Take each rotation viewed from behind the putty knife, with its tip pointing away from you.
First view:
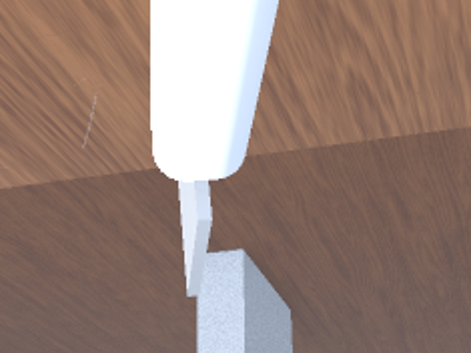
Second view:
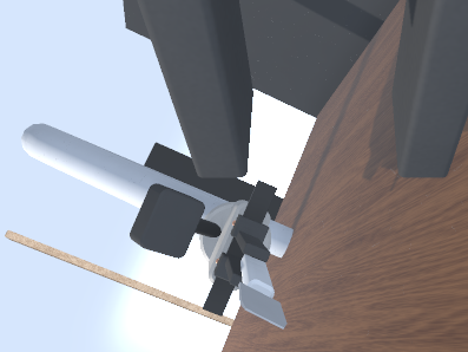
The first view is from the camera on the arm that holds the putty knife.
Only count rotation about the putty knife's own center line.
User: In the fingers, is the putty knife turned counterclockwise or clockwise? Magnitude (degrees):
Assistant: counterclockwise, 6°
